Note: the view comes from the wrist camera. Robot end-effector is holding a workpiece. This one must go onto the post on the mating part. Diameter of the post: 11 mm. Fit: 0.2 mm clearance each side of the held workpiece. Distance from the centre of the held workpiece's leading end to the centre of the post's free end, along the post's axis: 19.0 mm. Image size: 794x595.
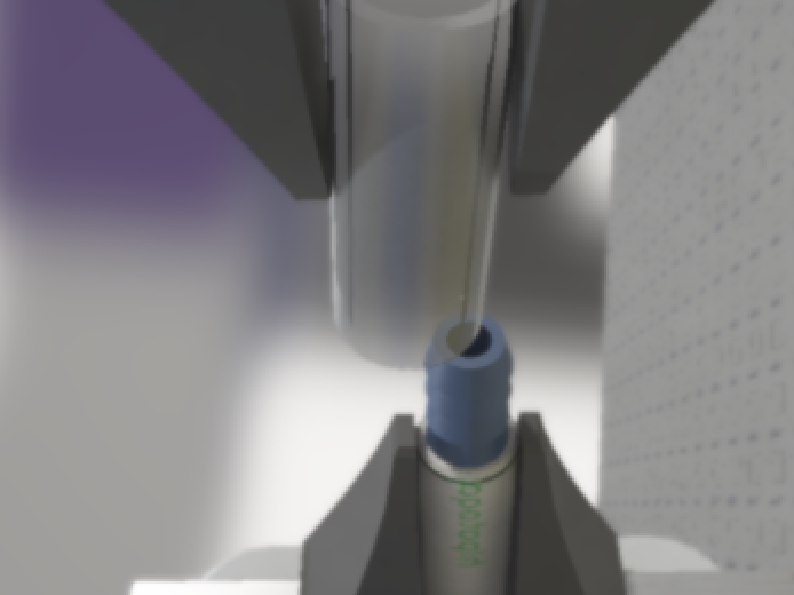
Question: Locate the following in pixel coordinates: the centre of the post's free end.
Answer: (469, 339)
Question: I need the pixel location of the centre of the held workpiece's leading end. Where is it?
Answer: (407, 312)
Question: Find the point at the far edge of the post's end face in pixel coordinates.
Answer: (468, 312)
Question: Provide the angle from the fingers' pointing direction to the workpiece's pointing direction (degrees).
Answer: 9°
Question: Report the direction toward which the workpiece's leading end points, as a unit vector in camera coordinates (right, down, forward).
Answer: [-0.03, 0.70, 0.71]
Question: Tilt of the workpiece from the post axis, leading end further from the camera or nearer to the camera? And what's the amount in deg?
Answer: 0°
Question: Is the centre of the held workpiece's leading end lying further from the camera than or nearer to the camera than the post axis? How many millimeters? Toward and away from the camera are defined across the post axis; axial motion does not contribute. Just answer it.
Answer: nearer, 12.1 mm
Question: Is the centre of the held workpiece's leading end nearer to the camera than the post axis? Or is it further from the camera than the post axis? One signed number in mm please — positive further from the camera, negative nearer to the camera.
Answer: -12.1
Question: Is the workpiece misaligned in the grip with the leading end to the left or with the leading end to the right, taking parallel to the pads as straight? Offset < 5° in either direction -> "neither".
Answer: neither
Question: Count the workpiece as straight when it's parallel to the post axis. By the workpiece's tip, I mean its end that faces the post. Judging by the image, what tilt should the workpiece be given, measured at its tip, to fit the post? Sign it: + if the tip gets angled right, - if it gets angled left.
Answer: 3°
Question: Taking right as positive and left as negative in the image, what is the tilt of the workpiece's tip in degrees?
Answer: -3°
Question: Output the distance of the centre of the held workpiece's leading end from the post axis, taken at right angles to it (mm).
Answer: 13.8 mm
